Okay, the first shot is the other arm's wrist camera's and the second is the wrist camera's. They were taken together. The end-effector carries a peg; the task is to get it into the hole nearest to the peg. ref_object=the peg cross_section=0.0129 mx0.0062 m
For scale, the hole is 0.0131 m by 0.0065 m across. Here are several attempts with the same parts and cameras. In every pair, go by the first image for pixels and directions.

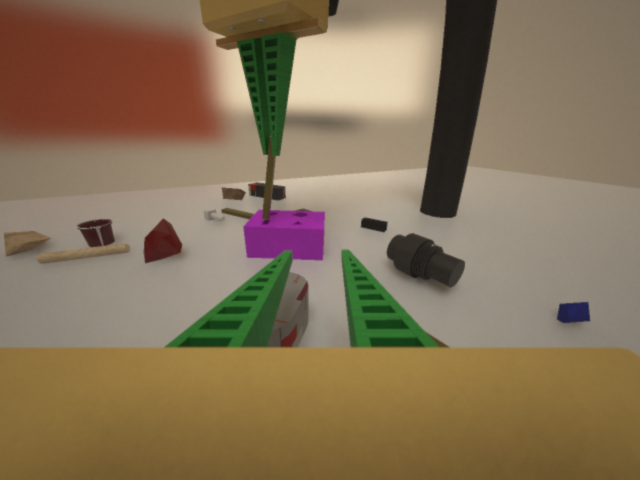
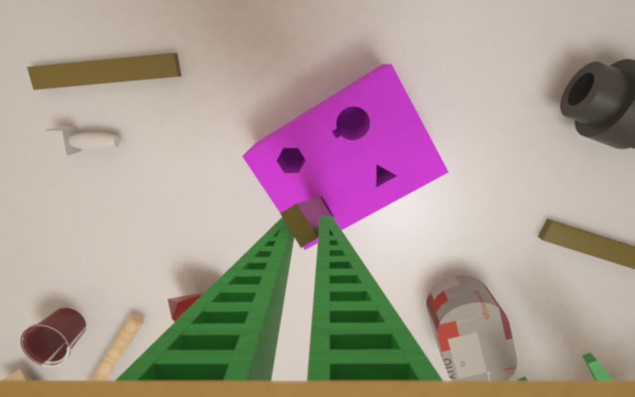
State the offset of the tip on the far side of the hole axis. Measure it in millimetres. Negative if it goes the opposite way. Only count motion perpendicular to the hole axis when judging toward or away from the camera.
1
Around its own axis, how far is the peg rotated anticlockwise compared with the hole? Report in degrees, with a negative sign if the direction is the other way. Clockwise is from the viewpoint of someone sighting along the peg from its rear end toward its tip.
1.0
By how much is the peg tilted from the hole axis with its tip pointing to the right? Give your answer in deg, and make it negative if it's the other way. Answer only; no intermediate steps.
-9.5
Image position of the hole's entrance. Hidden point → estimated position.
(265, 222)

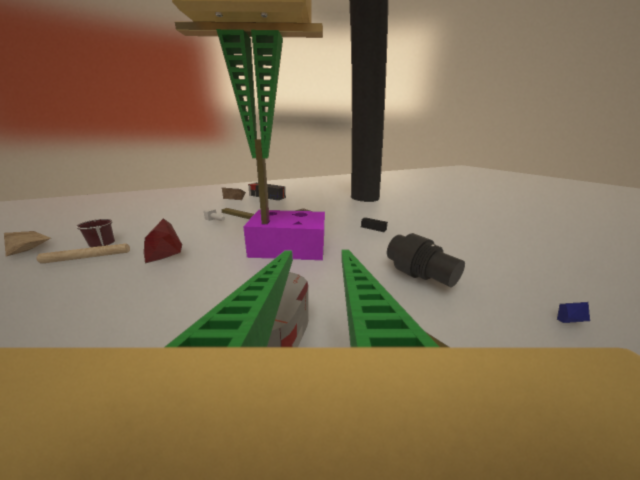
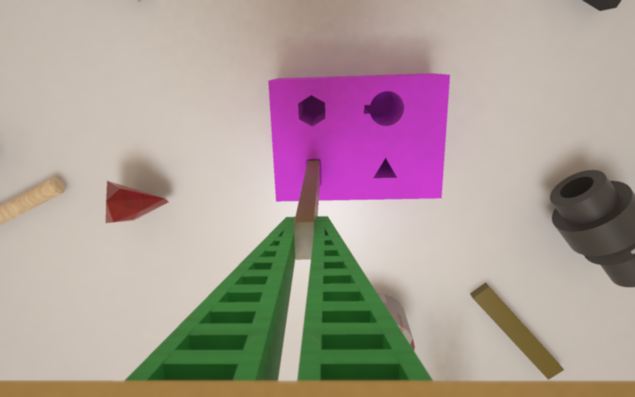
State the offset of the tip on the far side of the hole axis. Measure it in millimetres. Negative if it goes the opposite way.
0
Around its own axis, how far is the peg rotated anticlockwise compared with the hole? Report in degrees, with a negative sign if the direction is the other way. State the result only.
0.0
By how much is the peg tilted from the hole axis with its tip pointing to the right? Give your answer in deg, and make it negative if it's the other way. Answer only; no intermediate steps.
0.0
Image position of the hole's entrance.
(265, 222)
